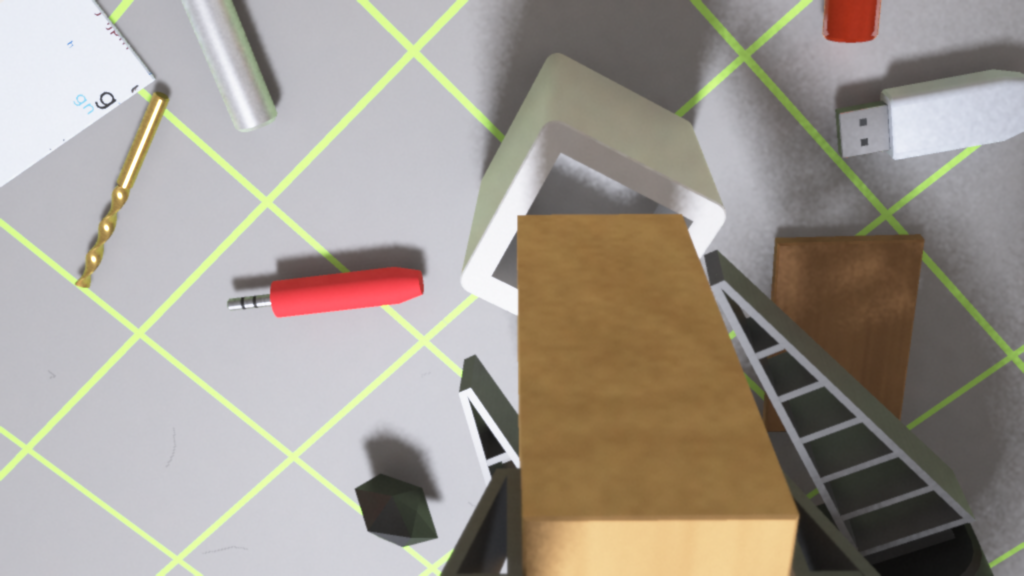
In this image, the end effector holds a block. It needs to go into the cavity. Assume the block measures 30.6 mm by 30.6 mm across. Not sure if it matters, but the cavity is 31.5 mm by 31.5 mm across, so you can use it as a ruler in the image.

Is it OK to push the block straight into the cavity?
Not yet. Swing the block's rear end 3 degrees to the left, pivoting on its leading end. Turn it 28 degrees clockwise, as seen from its rear end. Move the block 1 mm to the left and 1 mm away from the viewer. Then slide it straight in.
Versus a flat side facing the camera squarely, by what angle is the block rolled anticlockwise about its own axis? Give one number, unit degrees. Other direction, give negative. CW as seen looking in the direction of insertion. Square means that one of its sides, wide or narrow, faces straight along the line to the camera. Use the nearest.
-10
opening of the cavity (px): [590, 249]
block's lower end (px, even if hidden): [596, 287]
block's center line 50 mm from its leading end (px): [622, 437]
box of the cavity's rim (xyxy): [490, 152, 693, 338]
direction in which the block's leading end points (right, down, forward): [0.00, -0.45, 0.89]
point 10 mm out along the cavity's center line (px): [591, 268]
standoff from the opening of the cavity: 21 mm
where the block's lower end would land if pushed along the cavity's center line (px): [593, 243]
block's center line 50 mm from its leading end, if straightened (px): [606, 430]
